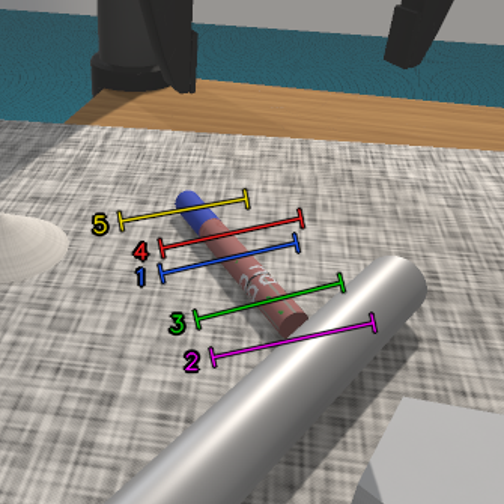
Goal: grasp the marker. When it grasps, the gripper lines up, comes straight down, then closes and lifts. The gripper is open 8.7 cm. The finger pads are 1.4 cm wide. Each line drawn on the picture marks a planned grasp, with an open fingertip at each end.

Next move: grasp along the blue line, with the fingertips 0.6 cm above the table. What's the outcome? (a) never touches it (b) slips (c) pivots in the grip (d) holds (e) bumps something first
d
